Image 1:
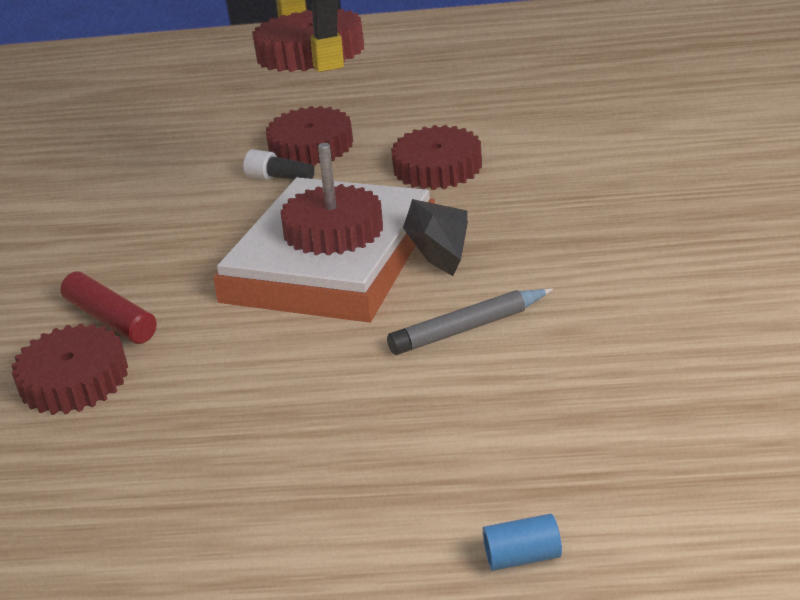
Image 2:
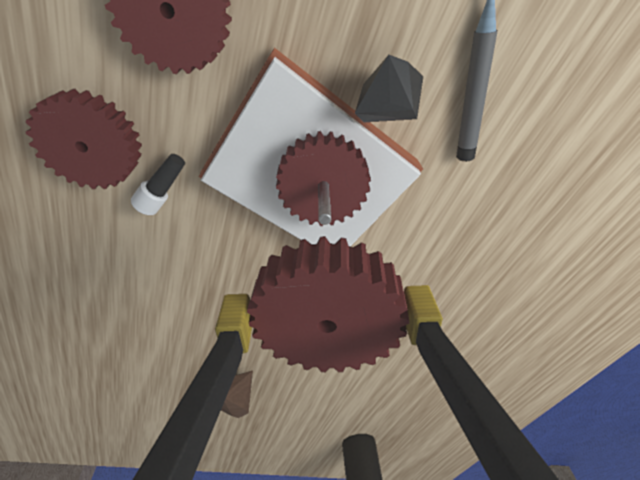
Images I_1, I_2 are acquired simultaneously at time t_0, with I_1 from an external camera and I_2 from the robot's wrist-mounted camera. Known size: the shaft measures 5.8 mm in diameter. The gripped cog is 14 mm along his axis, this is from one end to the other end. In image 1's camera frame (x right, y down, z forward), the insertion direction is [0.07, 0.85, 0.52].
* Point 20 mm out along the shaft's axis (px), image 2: [326, 245]
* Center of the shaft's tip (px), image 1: [323, 145]
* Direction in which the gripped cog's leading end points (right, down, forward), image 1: [0.12, 0.87, 0.48]
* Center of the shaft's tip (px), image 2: [324, 220]
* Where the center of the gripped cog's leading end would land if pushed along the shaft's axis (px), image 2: [325, 222]

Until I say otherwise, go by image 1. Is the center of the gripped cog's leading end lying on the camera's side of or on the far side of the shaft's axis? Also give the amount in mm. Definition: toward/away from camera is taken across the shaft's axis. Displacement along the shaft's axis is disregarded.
Camera's side, 0.5 mm
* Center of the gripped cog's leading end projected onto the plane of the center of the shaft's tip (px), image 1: [321, 145]
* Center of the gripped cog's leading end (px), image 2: [328, 295]
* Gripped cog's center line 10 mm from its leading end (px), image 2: [327, 317]
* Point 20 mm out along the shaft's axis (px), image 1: [319, 107]
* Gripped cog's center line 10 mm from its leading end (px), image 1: [307, 32]

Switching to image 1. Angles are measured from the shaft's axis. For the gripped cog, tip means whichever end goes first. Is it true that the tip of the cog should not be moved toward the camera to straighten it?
Yes
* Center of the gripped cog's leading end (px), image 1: [310, 53]
